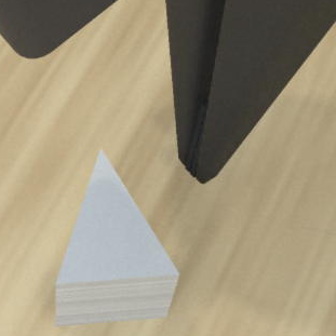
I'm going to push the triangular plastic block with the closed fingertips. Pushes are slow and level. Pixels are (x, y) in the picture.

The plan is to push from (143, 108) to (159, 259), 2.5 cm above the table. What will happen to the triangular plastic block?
It slides, and turns clockwise by about 10° (seen from above).
